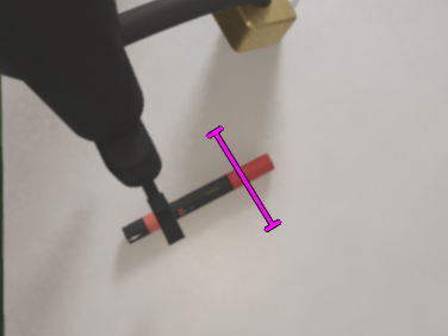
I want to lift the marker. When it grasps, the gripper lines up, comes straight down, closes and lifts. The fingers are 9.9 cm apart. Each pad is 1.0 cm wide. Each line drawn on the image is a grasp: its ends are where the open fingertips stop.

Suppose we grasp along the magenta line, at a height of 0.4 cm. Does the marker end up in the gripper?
Yes
